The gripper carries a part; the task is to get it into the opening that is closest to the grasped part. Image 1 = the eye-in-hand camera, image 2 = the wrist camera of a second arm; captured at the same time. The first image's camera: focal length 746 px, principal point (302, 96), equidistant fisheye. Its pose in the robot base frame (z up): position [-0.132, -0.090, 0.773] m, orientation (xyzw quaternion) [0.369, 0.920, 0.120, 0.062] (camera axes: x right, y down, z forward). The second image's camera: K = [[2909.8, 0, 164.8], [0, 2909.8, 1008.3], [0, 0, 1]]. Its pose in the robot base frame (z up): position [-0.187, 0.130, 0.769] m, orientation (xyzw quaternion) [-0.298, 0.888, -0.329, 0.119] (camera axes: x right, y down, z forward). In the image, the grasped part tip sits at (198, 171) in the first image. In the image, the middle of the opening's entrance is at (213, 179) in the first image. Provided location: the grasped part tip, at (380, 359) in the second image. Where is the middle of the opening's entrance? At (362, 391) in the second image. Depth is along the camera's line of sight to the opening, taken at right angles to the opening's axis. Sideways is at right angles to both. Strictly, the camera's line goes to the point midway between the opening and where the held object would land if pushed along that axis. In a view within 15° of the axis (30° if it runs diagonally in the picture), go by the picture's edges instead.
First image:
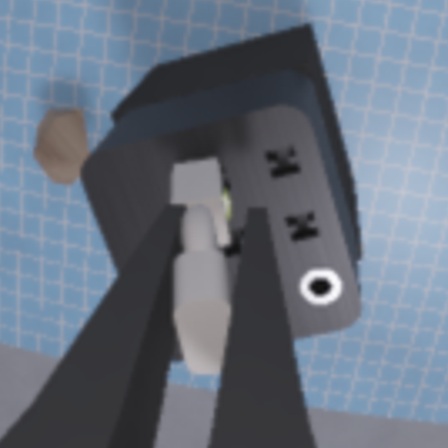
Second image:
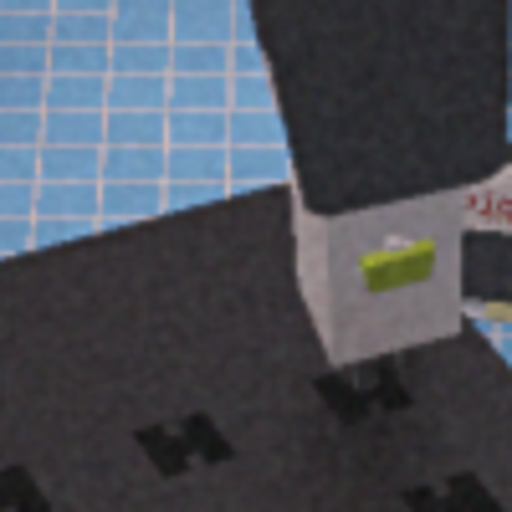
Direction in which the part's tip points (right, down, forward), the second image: [0.08, 0.50, 0.86]
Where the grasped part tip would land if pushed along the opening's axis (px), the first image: (199, 170)
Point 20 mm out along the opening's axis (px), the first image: (200, 211)
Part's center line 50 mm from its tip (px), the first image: (204, 287)
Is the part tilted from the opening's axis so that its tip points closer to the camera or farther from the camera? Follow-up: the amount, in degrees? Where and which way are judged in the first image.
Closer, 1.3 degrees
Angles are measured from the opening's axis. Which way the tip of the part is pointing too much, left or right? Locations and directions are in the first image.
It points too much to the left.
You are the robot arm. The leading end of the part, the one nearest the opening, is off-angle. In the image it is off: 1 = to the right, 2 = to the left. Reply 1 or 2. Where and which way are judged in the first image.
2
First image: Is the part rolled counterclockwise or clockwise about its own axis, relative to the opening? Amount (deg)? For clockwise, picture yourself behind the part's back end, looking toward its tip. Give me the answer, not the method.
Clockwise, 8.9 degrees
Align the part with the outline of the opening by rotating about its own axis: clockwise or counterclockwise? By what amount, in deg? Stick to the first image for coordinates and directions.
Counterclockwise, 8.9 degrees
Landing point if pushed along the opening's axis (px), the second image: (380, 367)
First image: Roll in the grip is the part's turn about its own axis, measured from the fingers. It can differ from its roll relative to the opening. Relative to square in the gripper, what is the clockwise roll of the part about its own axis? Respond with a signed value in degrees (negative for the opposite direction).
-6.9
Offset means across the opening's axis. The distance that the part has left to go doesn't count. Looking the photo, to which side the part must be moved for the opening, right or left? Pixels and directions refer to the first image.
Right
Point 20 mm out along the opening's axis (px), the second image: (370, 208)
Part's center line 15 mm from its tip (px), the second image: (377, 243)
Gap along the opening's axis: 1.0 mm
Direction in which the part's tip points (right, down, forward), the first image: [-0.15, -0.36, 0.92]
